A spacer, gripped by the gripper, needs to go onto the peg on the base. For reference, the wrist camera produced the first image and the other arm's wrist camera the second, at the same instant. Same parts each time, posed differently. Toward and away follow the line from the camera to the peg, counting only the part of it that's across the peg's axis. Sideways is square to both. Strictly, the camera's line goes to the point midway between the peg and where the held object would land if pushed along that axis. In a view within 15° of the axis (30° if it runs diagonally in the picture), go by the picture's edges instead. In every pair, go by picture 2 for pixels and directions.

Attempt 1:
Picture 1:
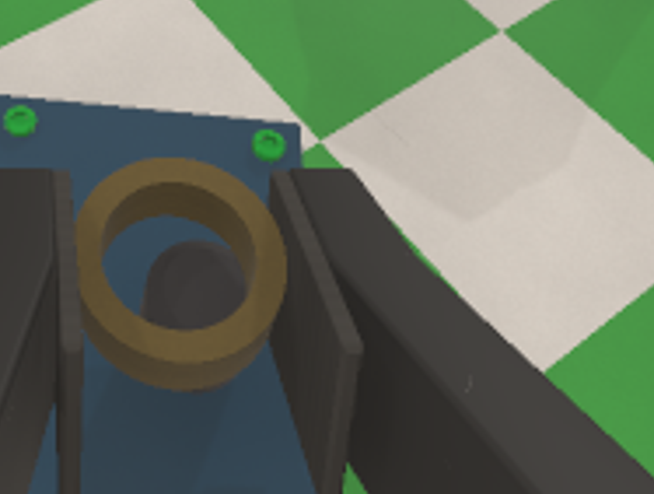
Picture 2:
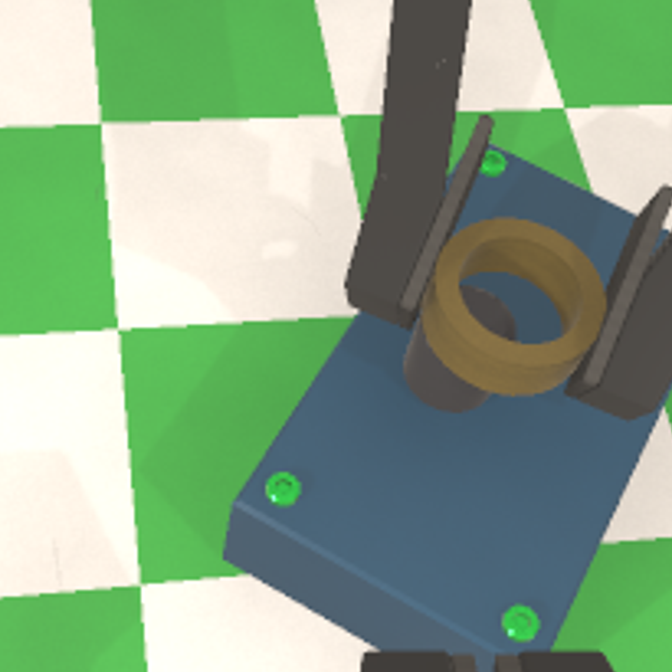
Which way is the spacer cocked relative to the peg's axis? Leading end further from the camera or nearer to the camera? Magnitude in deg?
0 degrees

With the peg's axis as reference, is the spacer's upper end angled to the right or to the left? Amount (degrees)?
2 degrees right
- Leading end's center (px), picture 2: (503, 322)
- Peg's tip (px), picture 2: (471, 318)
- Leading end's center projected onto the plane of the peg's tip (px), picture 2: (499, 329)

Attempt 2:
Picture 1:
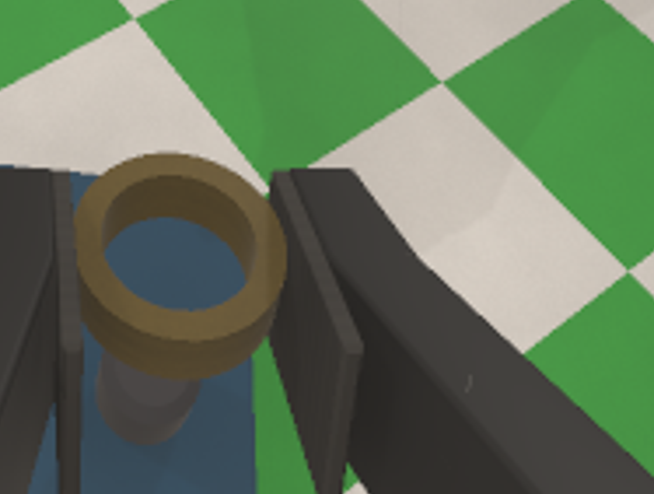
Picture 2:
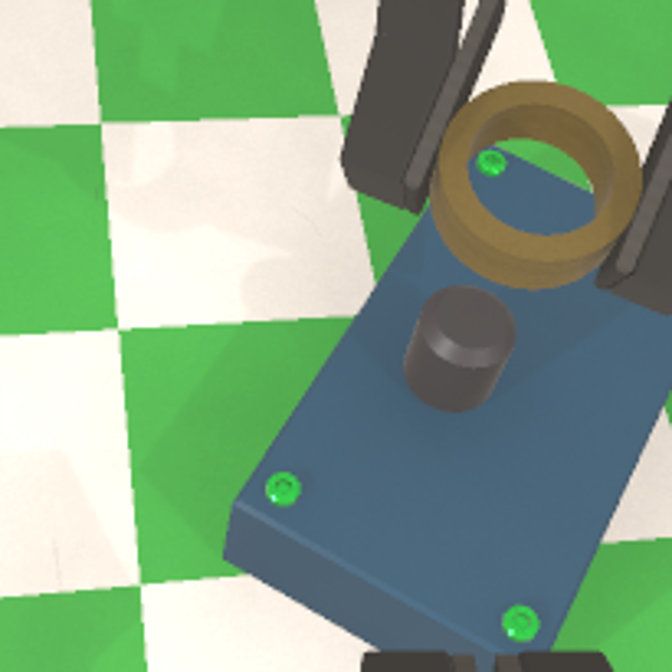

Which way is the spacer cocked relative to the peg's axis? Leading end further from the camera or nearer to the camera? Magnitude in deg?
12 degrees further

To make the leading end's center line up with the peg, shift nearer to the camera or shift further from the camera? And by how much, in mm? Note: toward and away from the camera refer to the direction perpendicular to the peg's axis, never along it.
1.9 mm further
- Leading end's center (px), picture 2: (525, 201)
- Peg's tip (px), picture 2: (471, 318)
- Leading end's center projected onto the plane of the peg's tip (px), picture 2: (471, 329)

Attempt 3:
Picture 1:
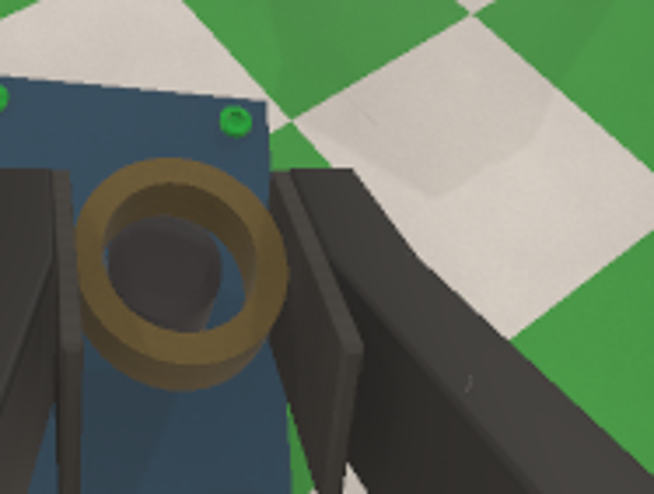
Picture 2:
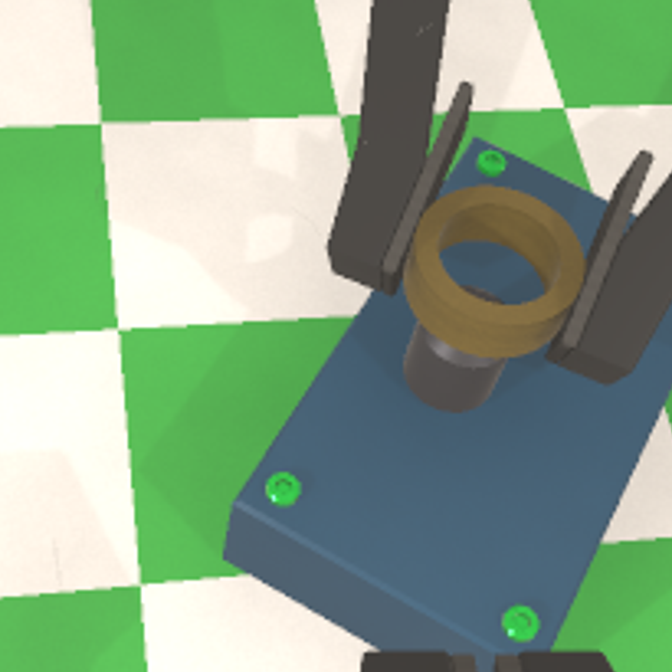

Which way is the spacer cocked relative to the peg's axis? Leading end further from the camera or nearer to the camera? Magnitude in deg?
0 degrees

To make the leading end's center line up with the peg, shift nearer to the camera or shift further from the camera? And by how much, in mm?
4.6 mm nearer

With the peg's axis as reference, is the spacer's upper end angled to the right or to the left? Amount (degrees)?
1 degree left
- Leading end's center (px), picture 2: (485, 288)
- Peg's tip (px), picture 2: (471, 318)
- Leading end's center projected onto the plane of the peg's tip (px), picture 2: (482, 296)
